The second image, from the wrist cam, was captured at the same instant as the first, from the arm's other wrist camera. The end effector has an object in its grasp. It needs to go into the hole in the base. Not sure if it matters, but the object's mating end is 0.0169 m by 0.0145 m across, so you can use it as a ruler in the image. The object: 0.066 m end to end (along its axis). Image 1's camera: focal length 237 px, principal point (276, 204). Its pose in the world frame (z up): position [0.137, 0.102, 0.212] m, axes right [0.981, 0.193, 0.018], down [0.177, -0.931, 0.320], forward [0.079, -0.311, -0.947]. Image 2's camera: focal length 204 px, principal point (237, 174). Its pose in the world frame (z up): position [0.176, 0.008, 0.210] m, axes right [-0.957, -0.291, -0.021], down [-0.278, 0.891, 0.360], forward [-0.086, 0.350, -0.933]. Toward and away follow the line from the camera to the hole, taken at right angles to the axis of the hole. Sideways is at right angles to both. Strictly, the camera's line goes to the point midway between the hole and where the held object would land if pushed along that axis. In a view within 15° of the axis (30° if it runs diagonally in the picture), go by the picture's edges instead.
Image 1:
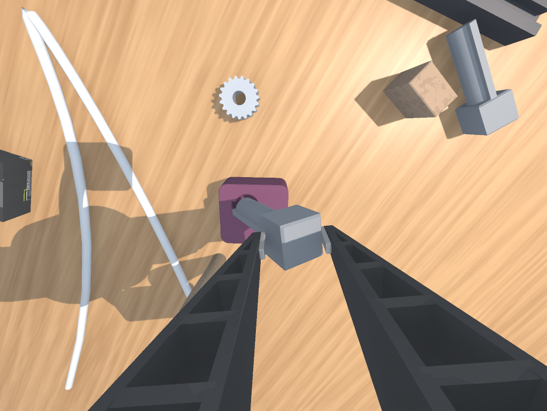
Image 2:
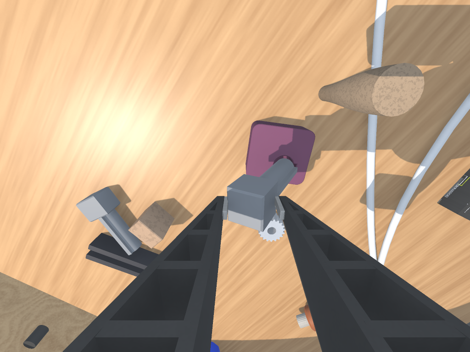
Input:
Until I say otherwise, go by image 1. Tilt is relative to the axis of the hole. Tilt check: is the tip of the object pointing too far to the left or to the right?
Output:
left

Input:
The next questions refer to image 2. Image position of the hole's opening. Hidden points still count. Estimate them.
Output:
(283, 165)

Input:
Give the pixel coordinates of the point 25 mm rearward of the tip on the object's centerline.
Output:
(272, 179)

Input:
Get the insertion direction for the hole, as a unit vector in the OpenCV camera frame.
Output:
[0.02, -0.36, 0.93]

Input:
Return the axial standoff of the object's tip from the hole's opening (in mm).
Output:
5.2

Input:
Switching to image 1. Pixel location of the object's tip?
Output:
(246, 208)

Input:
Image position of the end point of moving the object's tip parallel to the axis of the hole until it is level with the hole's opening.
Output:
(247, 205)

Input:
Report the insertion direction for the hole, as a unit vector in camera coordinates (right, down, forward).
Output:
[-0.02, -0.32, 0.95]

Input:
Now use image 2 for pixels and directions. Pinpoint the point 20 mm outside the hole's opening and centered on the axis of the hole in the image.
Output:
(289, 174)

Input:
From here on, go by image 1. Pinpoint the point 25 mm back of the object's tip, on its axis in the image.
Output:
(262, 218)

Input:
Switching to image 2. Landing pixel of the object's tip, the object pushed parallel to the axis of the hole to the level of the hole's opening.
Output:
(283, 165)

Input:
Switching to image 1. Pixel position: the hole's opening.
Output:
(246, 205)

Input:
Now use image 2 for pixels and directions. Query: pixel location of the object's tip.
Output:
(284, 167)

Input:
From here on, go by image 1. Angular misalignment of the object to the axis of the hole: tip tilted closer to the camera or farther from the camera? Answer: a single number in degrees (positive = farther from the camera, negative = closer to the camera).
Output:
14

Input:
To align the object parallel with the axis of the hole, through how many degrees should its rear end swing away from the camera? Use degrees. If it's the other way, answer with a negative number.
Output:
14

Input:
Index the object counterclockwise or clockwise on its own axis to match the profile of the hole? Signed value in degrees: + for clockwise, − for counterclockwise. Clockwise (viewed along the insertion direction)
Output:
7

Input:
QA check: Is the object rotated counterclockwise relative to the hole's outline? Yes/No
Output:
Yes

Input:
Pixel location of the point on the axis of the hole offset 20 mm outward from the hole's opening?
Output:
(243, 216)
